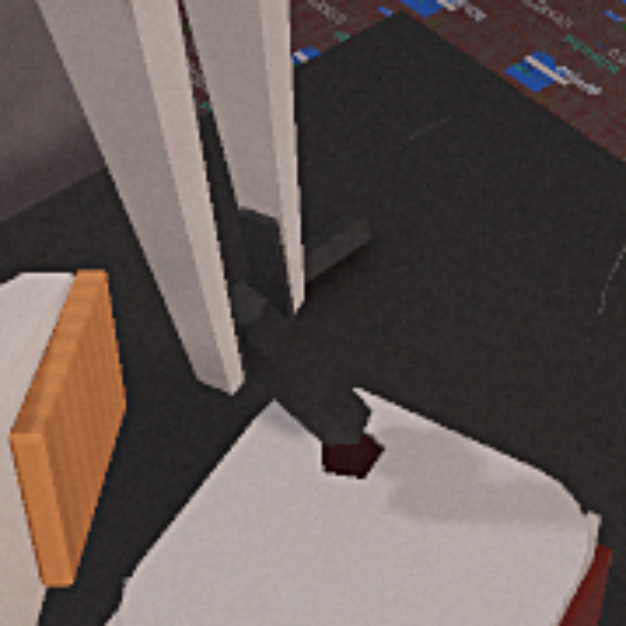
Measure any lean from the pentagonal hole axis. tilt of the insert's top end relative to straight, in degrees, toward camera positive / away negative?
+5.8°

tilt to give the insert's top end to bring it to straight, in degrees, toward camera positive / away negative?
-5.8°

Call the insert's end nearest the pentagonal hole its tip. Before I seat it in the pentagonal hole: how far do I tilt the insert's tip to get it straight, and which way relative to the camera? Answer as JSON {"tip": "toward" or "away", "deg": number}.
{"tip": "toward", "deg": 5.8}

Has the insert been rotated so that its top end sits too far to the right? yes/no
no

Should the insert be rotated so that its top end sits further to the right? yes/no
yes
